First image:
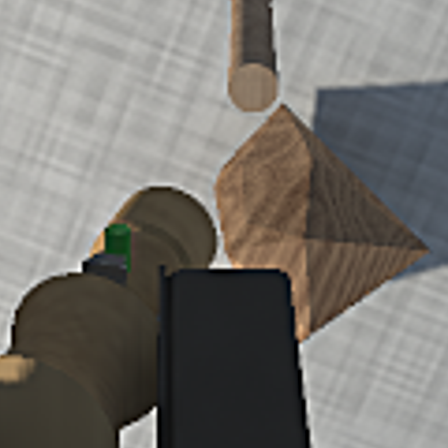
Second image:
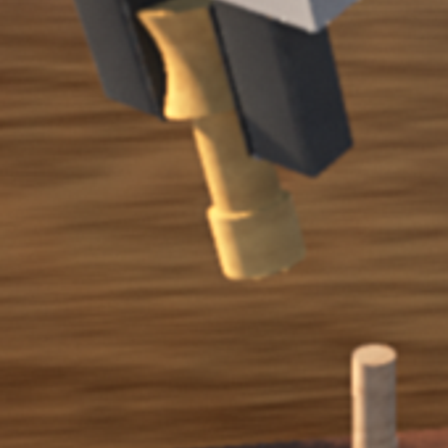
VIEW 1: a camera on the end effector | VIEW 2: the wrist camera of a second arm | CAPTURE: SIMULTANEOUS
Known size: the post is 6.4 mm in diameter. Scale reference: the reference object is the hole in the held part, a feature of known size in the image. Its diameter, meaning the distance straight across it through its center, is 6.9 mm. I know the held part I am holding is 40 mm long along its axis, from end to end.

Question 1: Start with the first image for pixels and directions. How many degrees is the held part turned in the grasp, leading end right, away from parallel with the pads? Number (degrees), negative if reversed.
17

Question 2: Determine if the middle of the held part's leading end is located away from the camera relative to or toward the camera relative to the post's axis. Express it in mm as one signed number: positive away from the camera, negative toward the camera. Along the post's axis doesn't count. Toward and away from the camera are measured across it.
13.1

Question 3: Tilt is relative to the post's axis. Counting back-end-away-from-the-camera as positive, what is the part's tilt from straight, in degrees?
4 degrees

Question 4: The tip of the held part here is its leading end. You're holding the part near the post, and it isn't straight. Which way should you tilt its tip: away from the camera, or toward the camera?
away

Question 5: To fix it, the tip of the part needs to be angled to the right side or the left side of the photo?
It needs to be angled to the left side.

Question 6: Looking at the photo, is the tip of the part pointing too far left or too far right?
It's pointing too far right.

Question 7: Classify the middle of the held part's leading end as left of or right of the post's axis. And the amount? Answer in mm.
left, 8.8 mm

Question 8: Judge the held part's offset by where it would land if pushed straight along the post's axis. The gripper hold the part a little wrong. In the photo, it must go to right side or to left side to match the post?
Right side

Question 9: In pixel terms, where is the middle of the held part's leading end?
(167, 234)

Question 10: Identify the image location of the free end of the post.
(253, 88)

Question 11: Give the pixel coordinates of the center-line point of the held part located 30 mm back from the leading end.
(71, 379)

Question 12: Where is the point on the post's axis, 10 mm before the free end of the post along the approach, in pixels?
(253, 112)

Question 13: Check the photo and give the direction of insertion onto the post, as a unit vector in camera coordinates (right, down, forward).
[0.06, -0.18, 0.98]

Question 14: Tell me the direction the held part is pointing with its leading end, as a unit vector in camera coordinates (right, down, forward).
[0.29, -0.23, 0.93]

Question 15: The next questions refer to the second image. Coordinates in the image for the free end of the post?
(374, 354)

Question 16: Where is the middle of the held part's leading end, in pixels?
(266, 264)

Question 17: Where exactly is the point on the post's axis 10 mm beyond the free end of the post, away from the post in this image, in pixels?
(373, 295)

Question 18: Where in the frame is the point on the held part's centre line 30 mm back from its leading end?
(213, 67)

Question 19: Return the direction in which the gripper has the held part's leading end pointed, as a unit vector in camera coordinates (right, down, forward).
[0.19, 0.92, 0.33]

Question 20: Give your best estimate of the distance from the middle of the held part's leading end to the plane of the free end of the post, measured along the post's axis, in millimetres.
16.8 mm

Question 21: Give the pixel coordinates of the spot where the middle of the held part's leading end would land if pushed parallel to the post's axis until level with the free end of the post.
(270, 366)

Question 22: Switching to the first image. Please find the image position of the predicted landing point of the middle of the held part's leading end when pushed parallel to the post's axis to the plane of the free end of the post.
(176, 180)

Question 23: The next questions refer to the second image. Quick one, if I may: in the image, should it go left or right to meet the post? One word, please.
right
